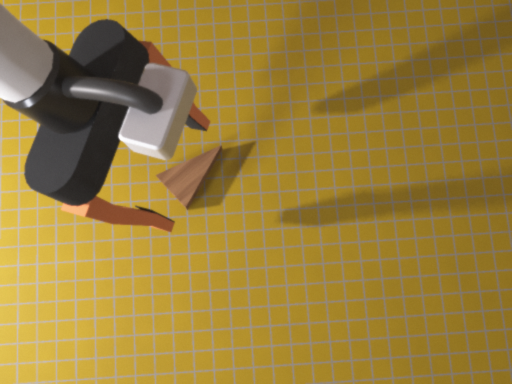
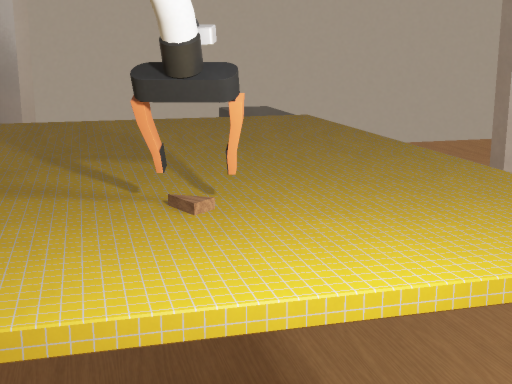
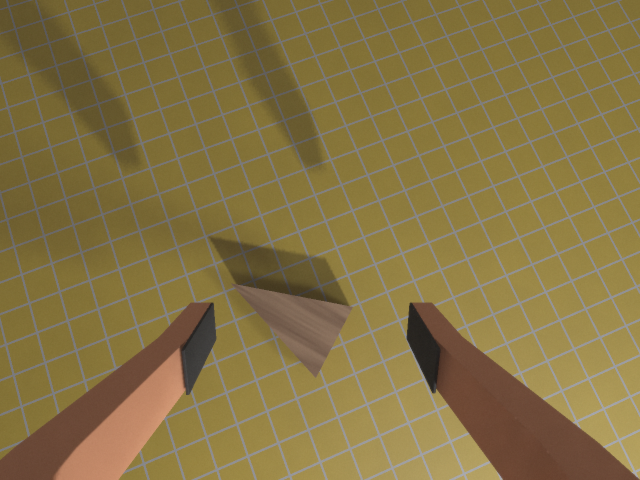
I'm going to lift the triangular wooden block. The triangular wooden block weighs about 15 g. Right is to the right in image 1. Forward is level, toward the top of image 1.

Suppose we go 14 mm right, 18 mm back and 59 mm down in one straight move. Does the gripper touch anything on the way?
Yes
